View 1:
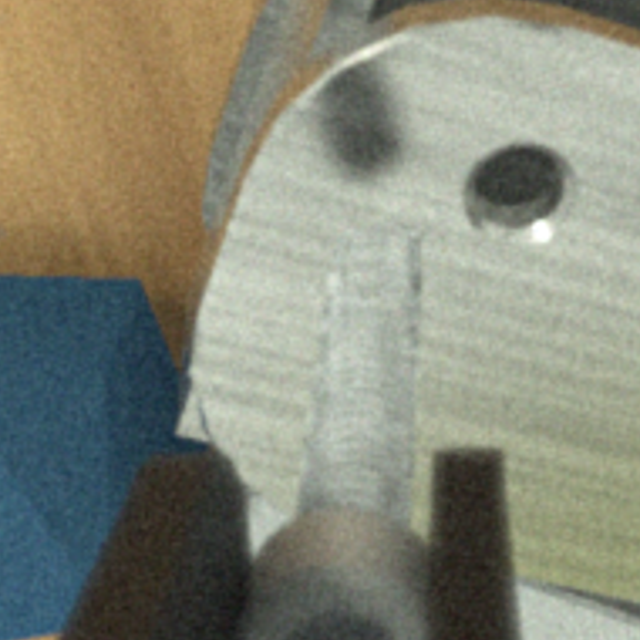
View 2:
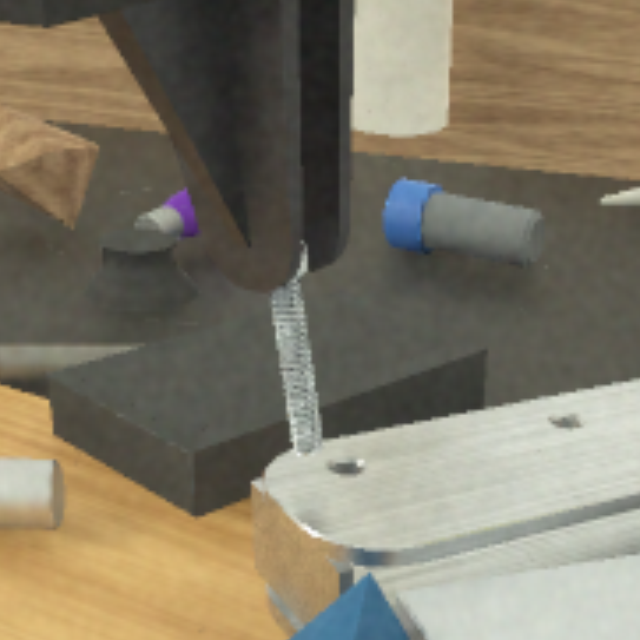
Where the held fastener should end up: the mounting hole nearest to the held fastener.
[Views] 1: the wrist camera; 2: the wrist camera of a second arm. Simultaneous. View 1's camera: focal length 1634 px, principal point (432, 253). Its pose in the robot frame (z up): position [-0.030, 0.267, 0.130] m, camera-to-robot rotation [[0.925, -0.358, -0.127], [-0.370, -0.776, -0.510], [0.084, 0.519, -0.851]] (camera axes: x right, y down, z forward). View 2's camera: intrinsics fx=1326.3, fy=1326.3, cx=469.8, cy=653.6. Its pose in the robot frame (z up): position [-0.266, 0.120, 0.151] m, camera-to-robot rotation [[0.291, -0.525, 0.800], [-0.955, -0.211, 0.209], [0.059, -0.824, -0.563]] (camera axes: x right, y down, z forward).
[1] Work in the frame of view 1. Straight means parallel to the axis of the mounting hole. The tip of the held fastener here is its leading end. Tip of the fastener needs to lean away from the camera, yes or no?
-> No
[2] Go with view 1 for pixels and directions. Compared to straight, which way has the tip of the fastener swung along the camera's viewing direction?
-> Away from the camera
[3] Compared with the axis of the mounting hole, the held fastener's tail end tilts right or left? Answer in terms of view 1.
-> Left
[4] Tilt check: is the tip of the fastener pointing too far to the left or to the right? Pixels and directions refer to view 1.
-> right
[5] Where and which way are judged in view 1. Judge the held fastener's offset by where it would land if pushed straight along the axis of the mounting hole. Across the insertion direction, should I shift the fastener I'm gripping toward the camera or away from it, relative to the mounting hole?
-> I should shift it away from the camera.
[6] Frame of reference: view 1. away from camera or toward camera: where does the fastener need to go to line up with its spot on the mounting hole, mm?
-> away from camera, 2.0 mm
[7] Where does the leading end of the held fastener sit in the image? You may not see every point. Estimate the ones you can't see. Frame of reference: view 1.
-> (378, 250)
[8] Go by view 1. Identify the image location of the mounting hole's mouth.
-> (520, 194)
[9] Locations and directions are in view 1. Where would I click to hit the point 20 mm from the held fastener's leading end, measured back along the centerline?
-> (362, 411)
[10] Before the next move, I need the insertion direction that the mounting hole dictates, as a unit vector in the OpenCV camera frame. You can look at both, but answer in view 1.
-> [-0.08, -0.52, 0.85]
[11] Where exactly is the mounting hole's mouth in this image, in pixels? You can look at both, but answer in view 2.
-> (346, 466)
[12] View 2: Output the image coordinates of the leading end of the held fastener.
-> (308, 448)
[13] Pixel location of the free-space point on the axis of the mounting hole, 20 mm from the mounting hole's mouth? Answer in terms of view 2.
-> (347, 373)
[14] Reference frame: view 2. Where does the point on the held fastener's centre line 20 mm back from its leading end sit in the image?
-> (294, 352)
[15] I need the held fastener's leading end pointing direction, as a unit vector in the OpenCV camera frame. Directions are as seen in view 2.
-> [0.06, 0.81, 0.59]
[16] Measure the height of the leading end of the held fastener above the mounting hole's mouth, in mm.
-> 7.3
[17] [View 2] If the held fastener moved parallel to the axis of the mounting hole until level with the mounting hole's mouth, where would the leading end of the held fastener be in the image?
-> (309, 482)
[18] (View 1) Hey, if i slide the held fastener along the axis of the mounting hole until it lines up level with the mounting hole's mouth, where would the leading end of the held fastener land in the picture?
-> (372, 197)
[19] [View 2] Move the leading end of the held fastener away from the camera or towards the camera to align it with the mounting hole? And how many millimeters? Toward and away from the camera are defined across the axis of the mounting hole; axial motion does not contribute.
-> 7.5 mm away
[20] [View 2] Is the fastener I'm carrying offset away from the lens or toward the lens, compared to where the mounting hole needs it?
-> It's offset toward the lens.
